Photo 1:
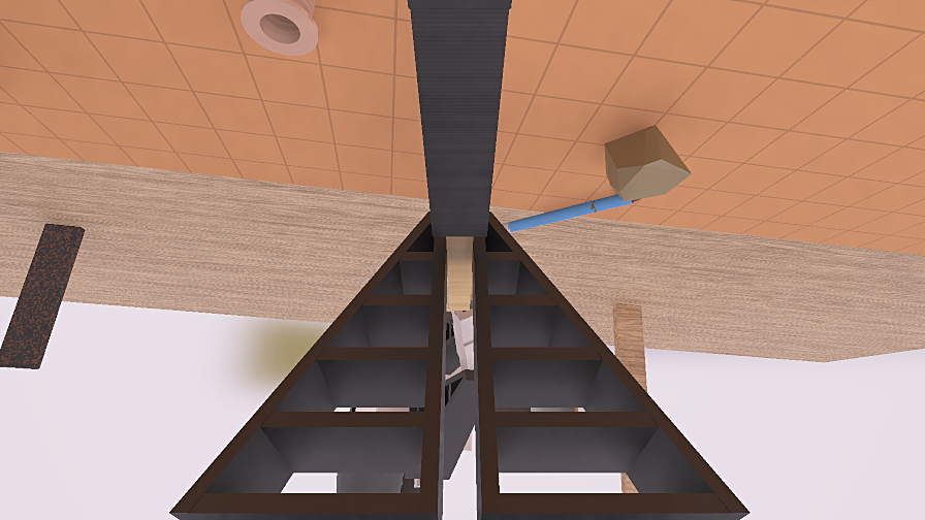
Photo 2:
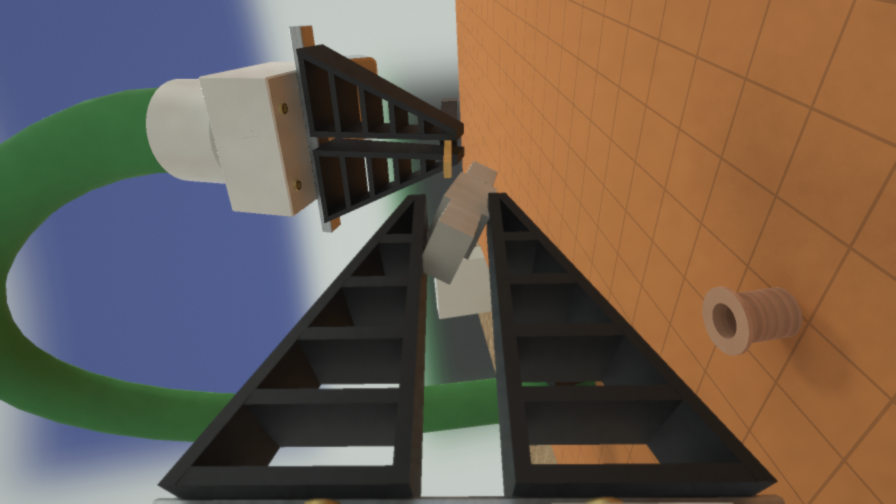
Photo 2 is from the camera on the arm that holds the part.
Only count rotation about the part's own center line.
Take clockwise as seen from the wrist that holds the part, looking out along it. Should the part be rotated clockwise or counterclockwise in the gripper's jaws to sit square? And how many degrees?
24.9° counterclockwise
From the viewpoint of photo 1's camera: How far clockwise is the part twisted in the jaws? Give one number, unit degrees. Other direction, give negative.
-24.9
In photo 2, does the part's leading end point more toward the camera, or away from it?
away
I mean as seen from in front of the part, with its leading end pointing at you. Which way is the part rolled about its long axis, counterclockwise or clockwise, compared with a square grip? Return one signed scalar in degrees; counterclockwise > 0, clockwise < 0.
24.9
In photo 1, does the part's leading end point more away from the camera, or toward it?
toward
